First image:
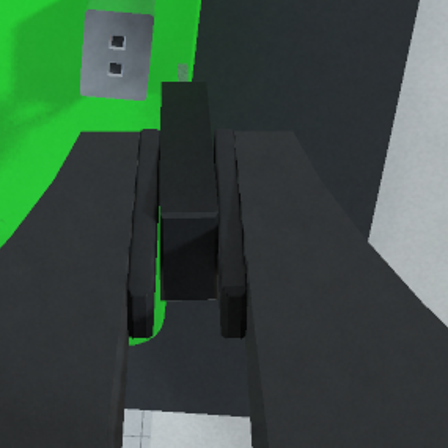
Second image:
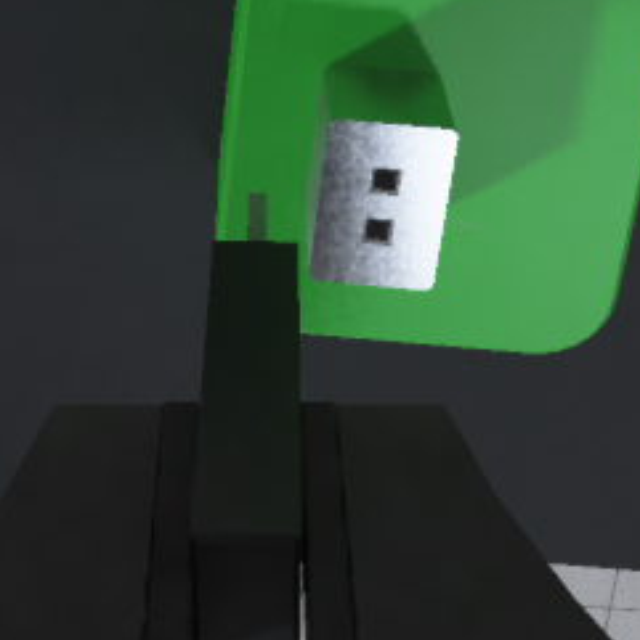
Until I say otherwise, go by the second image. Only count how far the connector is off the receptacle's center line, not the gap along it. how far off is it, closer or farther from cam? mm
closer, 1.6 mm

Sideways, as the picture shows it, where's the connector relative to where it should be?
Too far left

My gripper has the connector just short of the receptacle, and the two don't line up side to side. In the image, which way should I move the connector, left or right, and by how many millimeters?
Right, 7.4 mm

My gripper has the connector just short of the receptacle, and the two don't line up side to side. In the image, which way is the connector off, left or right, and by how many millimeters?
Left, 7.4 mm

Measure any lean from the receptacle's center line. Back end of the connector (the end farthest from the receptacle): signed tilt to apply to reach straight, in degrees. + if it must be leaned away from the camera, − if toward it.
-4°

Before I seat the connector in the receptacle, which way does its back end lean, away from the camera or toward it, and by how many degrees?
Away from the camera, by 4 degrees.

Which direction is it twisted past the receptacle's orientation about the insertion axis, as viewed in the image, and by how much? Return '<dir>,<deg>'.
counterclockwise,6

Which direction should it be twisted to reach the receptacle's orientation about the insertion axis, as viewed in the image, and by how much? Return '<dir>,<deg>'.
clockwise,6
